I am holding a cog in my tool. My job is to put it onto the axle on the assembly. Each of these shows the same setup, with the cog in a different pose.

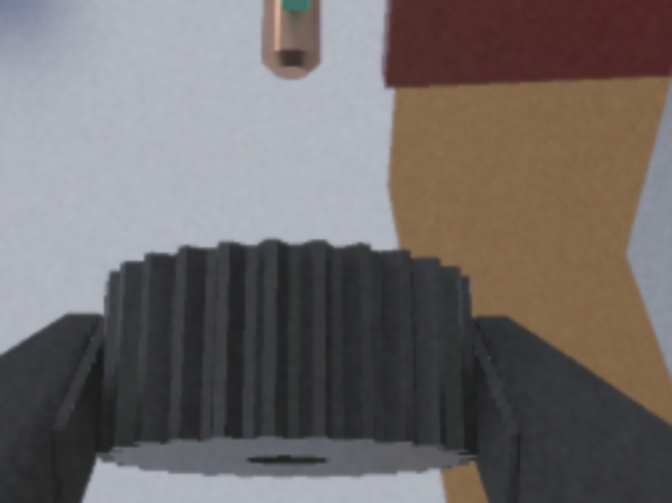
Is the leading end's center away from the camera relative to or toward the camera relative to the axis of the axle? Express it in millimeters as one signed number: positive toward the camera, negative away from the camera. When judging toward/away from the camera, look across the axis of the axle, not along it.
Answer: 0.0
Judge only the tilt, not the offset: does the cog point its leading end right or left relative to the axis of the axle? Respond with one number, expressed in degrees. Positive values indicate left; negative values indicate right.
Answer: 0
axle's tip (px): [291, 73]
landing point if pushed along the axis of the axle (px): [291, 73]

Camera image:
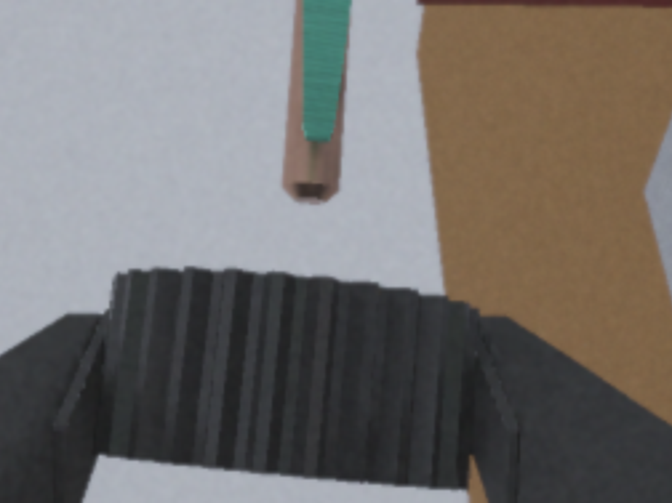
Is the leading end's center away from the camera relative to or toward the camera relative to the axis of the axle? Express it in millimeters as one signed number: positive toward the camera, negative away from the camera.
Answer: 12.0
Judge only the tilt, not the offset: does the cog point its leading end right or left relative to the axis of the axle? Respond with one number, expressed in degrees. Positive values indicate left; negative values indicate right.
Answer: -1
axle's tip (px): [309, 201]
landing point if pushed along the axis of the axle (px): [304, 183]

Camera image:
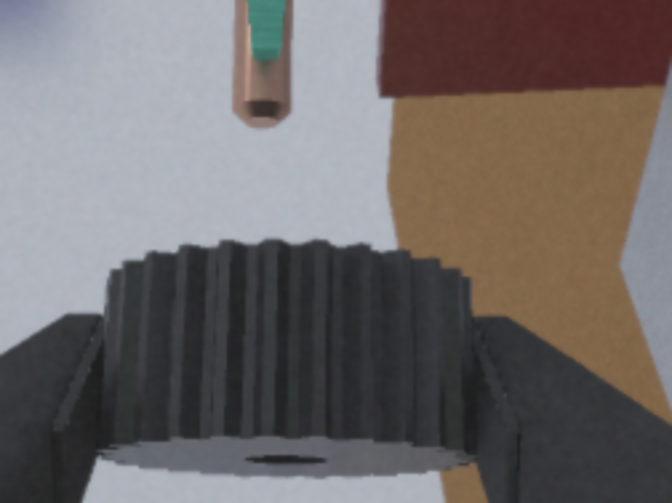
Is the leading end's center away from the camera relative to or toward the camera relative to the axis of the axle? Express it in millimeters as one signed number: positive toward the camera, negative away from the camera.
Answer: 1.6
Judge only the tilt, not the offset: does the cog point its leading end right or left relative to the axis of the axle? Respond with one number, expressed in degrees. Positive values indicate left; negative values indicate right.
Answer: -1
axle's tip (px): [261, 123]
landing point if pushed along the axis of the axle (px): [291, 119]

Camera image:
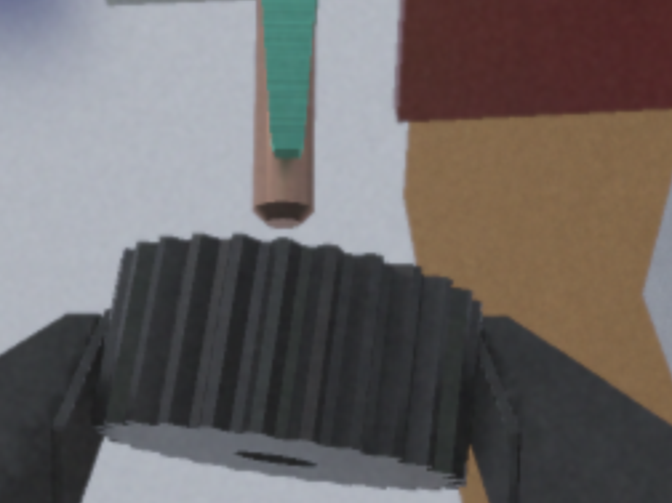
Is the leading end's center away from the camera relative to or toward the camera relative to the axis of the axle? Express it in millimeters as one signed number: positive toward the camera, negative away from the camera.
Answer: -1.2
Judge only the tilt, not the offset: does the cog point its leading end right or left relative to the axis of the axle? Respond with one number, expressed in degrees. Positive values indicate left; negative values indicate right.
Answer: -8
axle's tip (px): [283, 224]
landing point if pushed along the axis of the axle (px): [301, 227]

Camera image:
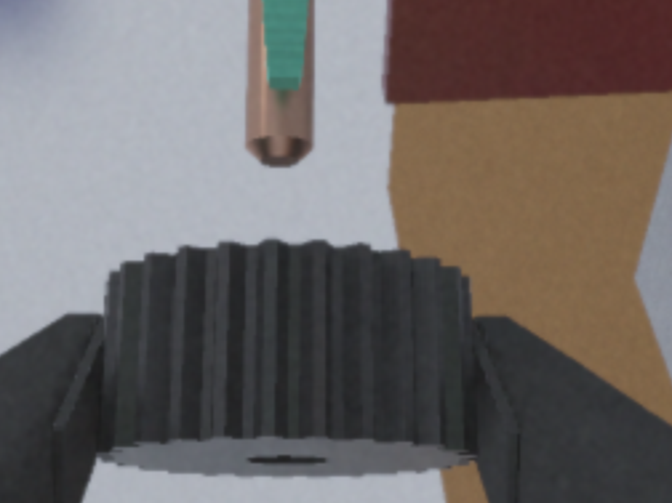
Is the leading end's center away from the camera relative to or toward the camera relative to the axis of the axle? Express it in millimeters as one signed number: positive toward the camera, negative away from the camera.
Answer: -17.3
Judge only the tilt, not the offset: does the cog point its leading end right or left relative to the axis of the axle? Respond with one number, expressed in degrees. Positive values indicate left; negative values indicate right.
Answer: 0
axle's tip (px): [279, 161]
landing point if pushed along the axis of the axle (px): [289, 206]

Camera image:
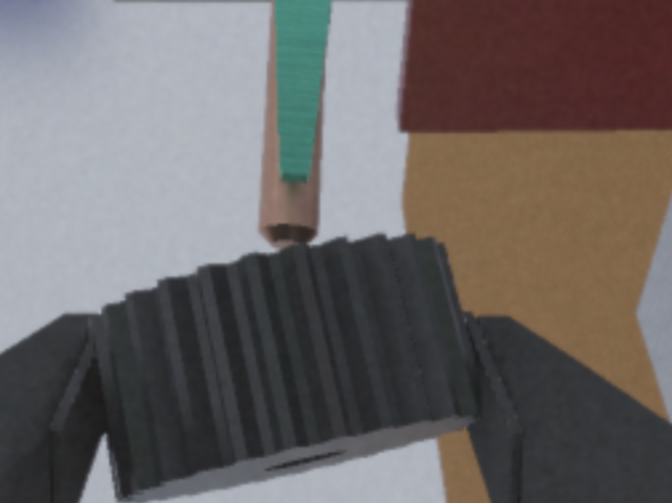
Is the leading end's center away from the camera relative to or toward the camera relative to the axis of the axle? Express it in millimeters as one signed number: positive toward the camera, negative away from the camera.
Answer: 4.4
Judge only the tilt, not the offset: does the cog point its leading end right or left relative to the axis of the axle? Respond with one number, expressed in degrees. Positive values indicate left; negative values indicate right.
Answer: 15
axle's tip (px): [287, 245]
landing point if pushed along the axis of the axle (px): [271, 235]
